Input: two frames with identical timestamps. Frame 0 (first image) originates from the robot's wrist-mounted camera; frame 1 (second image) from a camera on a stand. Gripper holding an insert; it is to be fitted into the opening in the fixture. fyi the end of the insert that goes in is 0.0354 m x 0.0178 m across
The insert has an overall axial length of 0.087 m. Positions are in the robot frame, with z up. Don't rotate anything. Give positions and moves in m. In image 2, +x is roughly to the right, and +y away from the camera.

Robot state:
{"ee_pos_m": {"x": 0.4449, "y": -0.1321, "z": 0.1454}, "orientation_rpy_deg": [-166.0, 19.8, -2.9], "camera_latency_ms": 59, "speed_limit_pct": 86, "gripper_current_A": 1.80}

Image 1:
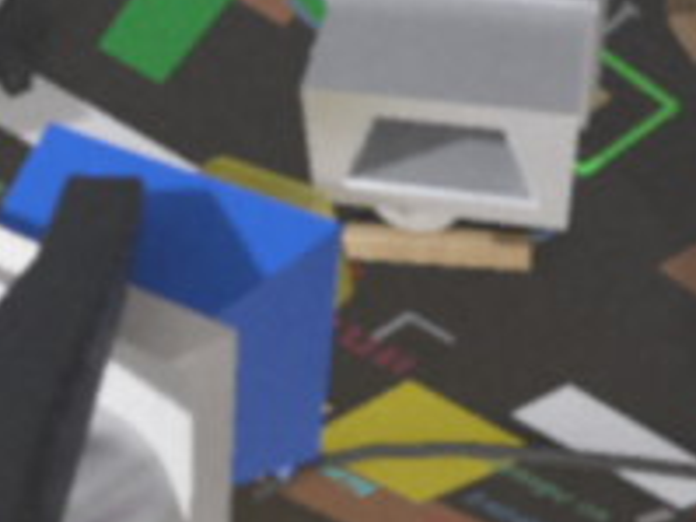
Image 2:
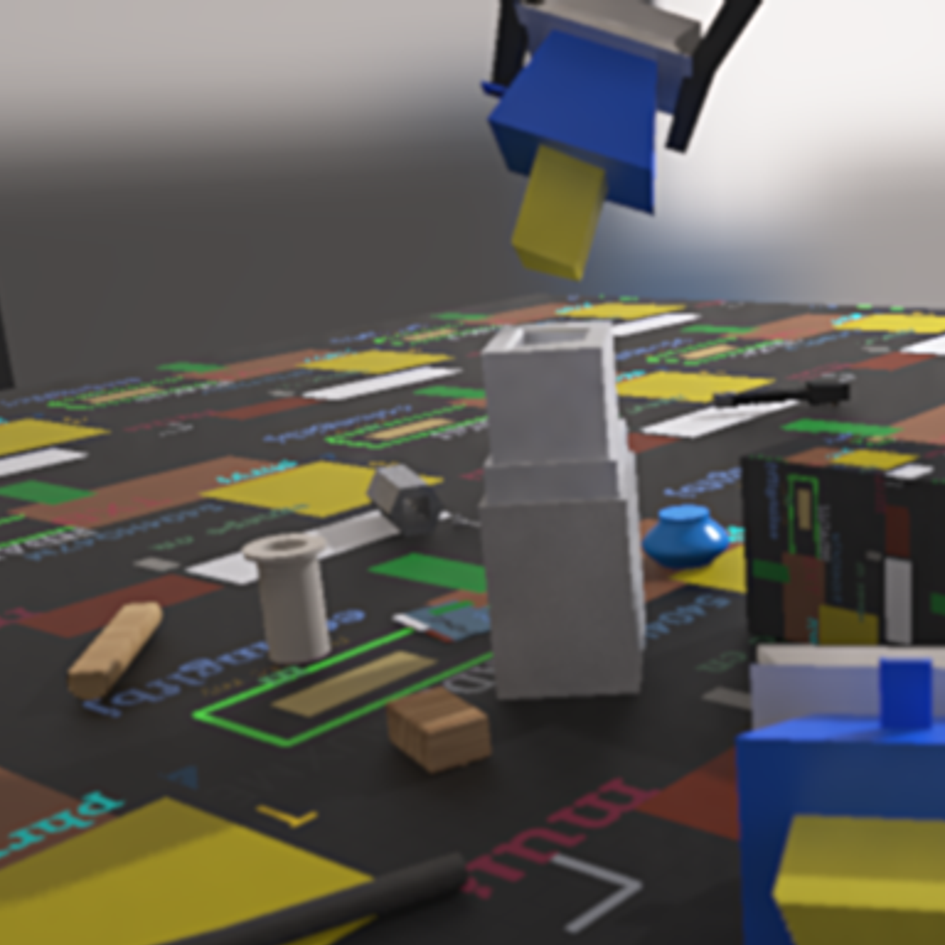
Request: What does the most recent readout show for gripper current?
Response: 1.80 A
